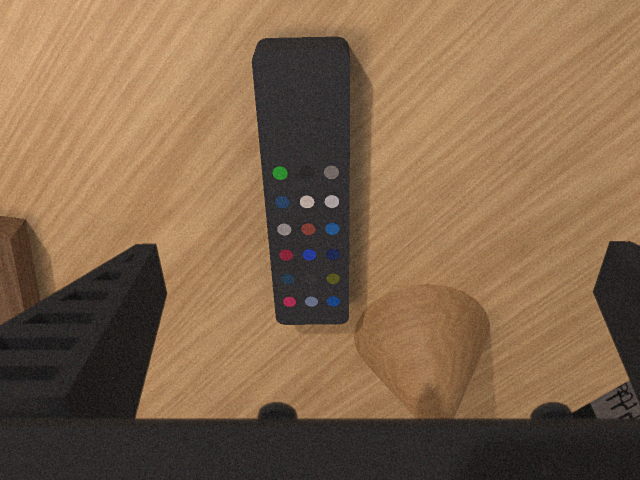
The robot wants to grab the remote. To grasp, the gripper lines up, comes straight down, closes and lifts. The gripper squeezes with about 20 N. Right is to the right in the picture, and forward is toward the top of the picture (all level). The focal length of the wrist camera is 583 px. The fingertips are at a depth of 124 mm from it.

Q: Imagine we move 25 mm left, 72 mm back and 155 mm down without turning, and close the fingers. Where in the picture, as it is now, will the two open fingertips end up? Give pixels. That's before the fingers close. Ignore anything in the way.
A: [208, 190] and [393, 189]

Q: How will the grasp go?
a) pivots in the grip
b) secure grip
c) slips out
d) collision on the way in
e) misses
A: b
